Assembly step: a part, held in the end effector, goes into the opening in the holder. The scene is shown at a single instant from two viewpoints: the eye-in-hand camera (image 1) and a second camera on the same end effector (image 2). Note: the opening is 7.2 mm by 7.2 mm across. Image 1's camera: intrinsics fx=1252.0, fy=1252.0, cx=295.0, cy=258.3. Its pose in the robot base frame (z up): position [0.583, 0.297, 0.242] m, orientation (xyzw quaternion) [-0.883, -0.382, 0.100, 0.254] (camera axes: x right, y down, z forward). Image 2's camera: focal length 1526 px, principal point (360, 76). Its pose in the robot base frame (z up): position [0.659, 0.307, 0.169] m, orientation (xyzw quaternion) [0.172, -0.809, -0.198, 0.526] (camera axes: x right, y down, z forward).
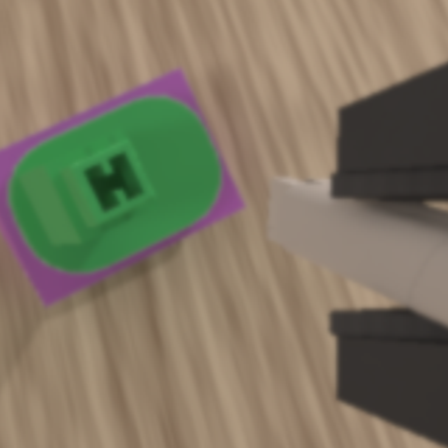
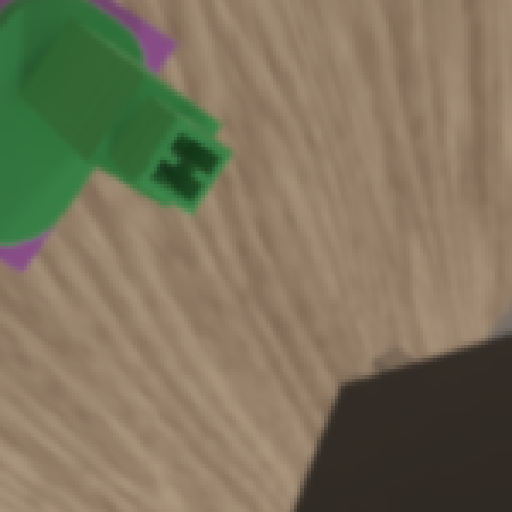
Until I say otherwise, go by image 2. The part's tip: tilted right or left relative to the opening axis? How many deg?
Hard to tell from this view: probably between 9 degrees left and 25 degrees right. A closer look or another angle would help.
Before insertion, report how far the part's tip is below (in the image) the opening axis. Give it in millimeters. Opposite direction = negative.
-2.8
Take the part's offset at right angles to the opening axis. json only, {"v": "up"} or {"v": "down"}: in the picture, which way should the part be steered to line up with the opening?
{"v": "down"}
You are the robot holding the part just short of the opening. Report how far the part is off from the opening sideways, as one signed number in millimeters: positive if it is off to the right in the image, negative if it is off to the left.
-7.8 mm
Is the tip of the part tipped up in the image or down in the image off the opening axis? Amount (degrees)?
Hard to tell from this view: probably between 11 degrees up and 23 degrees down. I'd look again from closer, or from another side.
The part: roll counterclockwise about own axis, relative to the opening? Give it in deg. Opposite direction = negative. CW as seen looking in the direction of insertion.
-27
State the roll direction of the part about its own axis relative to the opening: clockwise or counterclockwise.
Clockwise
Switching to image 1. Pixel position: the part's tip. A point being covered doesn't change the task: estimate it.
(289, 205)
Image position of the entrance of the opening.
(114, 182)
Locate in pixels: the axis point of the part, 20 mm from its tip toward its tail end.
(372, 236)
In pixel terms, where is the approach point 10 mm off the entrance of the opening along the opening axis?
(127, 178)
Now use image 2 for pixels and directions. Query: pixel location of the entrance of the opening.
(186, 167)
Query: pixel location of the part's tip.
(374, 383)
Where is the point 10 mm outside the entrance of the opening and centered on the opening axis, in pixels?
(215, 193)
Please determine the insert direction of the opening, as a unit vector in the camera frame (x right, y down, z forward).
[-0.47, -0.26, 0.85]
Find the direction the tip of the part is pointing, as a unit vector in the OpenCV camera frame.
[-0.34, -0.15, 0.93]
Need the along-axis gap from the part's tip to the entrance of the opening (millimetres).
66.2
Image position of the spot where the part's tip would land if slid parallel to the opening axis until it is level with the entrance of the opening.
(127, 157)
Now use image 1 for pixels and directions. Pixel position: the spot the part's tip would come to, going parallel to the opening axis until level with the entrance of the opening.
(151, 220)
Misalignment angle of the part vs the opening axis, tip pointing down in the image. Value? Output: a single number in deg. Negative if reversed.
-10
